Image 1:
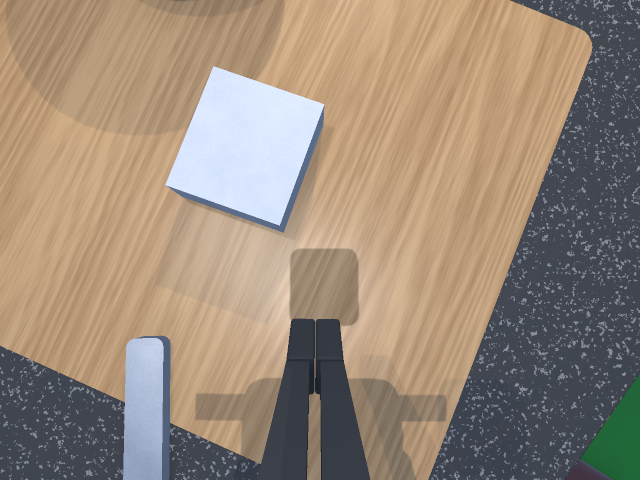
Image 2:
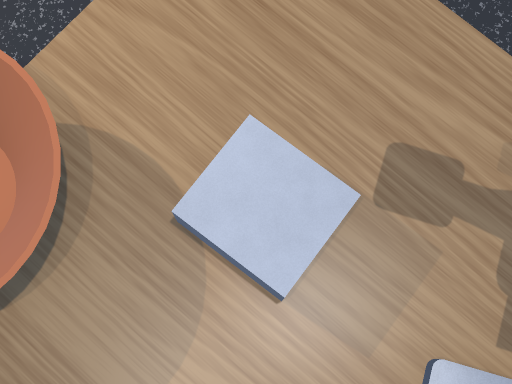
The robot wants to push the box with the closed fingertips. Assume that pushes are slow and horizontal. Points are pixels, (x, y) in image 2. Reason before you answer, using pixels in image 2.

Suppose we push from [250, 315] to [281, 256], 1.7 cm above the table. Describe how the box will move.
Center of mass: [265, 208]
Looking along the push, its line passes 1.9 cm right of the center of mass.
Pushing on the right turns it counterclockwise.
Answer: It slides, and turns counterclockwise by about 25° (seen from above).
